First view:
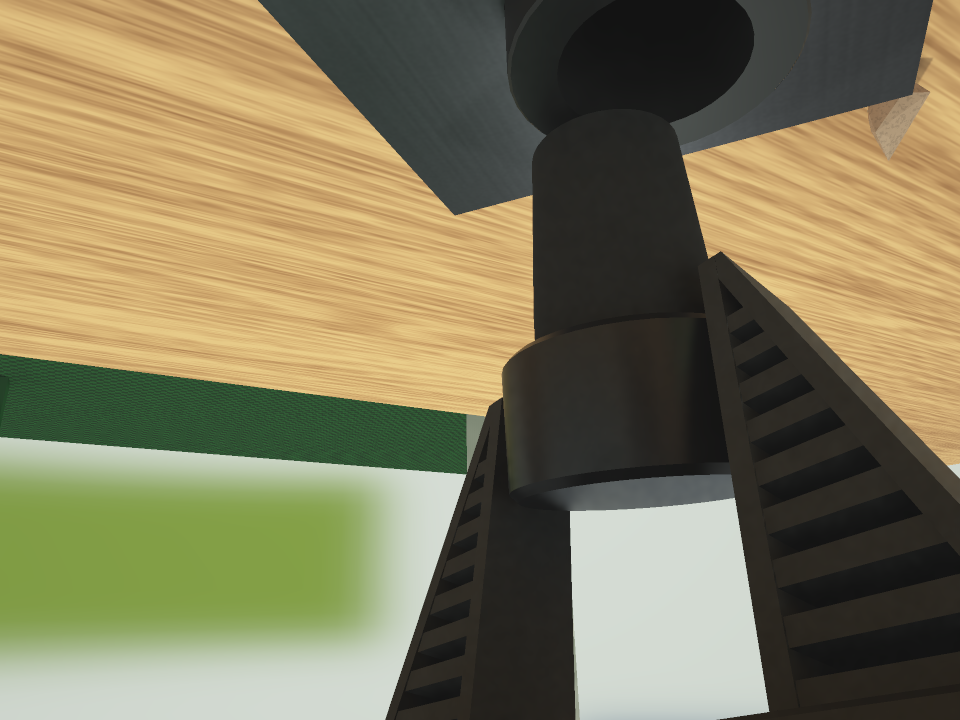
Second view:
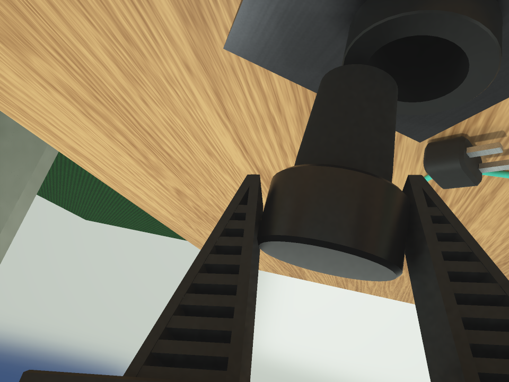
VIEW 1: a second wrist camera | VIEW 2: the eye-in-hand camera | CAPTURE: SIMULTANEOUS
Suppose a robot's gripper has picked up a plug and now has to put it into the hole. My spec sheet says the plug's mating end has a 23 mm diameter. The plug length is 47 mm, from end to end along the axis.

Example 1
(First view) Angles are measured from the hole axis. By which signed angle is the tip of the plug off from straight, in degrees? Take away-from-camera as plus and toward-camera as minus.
-1.6°
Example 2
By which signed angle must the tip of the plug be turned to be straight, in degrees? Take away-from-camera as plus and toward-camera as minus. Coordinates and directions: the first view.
+1.6°
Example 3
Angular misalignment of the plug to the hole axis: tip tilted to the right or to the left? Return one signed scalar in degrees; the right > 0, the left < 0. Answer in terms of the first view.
-1.3
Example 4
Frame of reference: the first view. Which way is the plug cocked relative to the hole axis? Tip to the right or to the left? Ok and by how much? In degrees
1.3° left
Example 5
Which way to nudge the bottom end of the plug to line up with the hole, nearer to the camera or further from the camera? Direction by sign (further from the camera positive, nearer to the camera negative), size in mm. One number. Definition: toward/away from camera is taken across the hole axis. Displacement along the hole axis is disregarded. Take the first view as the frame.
-11
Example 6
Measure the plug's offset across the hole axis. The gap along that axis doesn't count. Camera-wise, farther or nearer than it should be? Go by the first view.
Farther
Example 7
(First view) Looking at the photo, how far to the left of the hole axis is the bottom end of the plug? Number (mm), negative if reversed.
7
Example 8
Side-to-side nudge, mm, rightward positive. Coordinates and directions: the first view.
7 mm
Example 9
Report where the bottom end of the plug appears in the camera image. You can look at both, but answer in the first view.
[603, 156]
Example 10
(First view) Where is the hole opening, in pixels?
[652, 65]
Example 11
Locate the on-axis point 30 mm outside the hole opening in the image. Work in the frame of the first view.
[682, 286]
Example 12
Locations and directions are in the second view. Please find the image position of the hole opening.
[414, 72]
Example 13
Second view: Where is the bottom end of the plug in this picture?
[357, 90]
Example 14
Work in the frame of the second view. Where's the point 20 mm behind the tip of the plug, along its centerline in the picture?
[344, 157]
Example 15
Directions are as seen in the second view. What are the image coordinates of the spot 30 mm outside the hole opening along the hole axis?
[400, 179]
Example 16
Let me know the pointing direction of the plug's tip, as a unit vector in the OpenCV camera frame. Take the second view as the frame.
[0.25, -0.91, 0.32]
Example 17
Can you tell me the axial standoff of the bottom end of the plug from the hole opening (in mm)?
4
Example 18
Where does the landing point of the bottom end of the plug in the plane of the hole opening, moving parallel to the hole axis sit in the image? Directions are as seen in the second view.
[359, 79]
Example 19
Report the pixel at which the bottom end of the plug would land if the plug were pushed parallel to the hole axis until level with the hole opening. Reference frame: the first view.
[601, 134]
